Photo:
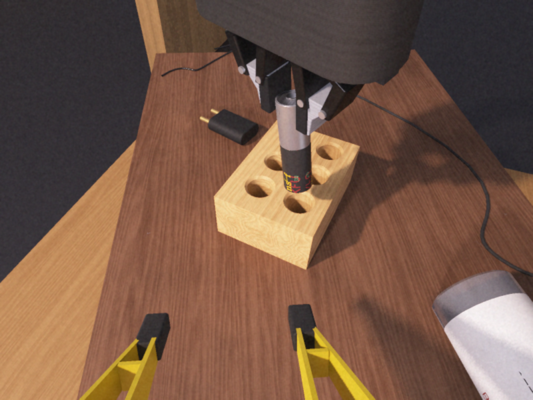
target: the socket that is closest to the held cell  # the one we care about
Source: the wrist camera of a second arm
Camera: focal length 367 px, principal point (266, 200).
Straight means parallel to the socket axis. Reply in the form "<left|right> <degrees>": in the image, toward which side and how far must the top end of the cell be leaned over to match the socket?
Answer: right 8.7
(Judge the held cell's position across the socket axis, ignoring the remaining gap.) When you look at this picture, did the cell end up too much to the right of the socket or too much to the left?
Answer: left
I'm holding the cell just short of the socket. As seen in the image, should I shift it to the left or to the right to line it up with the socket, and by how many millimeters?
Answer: To the right, 2.7 mm
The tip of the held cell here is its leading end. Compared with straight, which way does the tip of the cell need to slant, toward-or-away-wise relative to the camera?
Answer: Away from the camera
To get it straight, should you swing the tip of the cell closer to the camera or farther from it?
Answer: farther
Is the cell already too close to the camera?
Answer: Yes
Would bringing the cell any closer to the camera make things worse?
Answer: Yes
